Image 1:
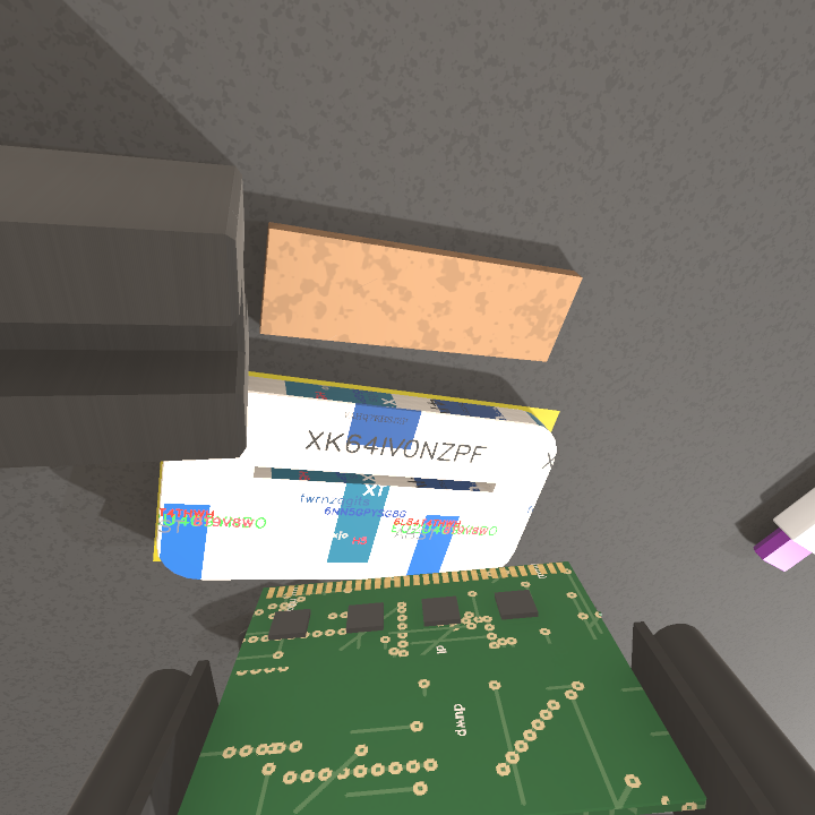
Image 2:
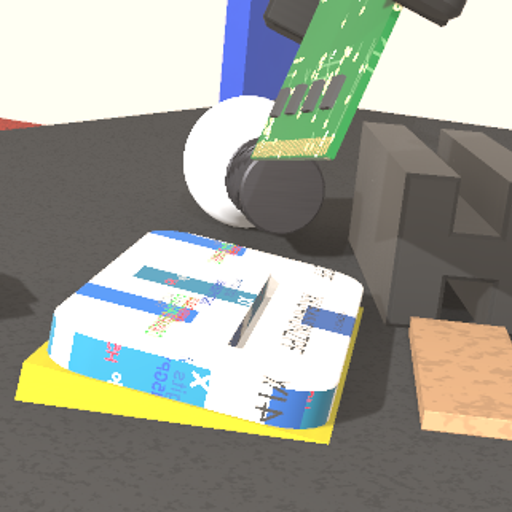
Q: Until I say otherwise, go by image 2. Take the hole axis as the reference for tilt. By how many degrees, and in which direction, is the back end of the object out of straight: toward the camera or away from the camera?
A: 15°, away from the camera

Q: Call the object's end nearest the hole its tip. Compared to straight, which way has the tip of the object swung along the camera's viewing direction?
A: Toward the camera

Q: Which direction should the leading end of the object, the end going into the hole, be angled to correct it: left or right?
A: right

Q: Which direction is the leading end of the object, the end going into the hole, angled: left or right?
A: left

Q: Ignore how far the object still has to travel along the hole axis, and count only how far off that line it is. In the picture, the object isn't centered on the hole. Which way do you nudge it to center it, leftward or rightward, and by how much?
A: Rightward, 1.5 mm
